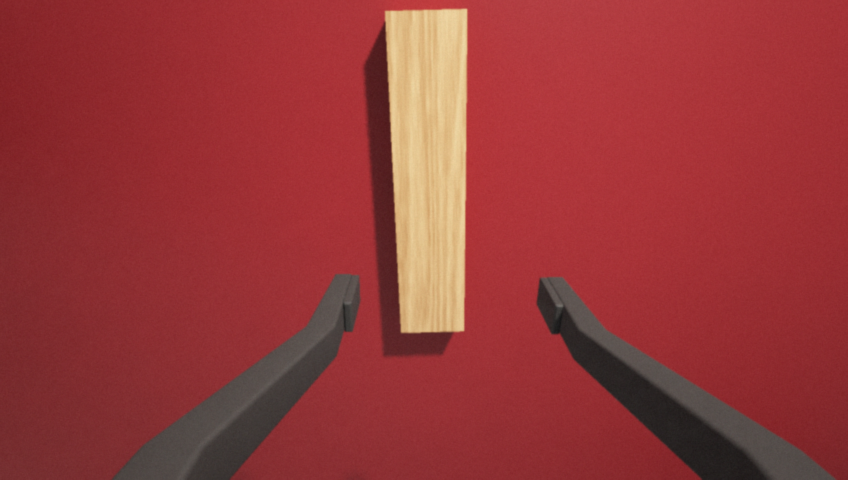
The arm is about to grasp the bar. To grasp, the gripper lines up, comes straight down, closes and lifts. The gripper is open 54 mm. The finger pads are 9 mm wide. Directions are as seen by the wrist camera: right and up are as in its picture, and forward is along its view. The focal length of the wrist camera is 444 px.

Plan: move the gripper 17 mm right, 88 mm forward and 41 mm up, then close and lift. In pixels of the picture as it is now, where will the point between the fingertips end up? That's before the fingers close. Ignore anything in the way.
[473, 188]

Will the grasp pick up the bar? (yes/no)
no
